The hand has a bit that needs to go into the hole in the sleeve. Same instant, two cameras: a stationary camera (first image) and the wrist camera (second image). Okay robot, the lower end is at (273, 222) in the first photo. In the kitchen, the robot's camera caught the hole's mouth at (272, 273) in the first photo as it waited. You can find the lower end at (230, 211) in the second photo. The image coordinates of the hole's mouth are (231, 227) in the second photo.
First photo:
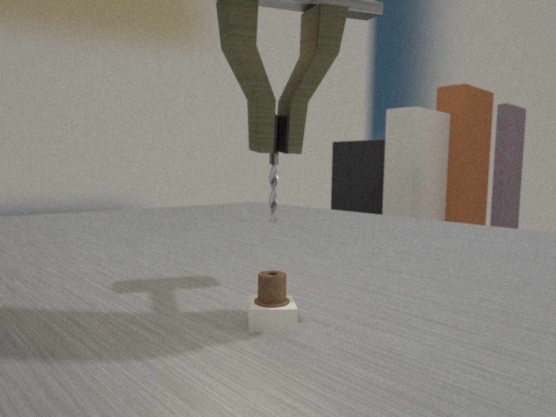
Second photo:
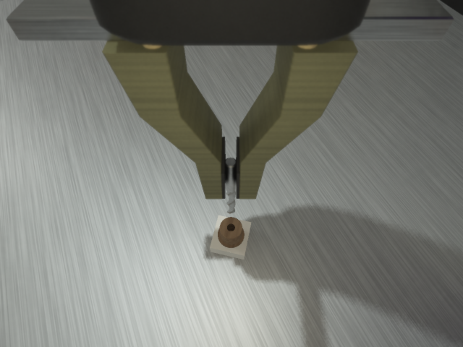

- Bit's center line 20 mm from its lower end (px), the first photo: (273, 186)
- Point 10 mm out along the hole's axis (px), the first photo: (272, 256)
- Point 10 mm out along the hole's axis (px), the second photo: (230, 222)
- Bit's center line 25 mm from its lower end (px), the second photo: (230, 193)
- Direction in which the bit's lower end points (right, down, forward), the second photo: [0.00, 0.49, 0.87]
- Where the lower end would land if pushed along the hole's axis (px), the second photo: (231, 227)
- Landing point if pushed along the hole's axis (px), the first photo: (272, 273)

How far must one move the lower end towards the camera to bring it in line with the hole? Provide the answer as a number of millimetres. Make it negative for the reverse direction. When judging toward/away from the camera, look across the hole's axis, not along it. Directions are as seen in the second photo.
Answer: 0.2

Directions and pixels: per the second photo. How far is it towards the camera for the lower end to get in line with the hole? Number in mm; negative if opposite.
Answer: 0.2

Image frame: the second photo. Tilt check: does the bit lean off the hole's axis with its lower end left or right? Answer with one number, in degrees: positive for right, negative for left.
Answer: 0
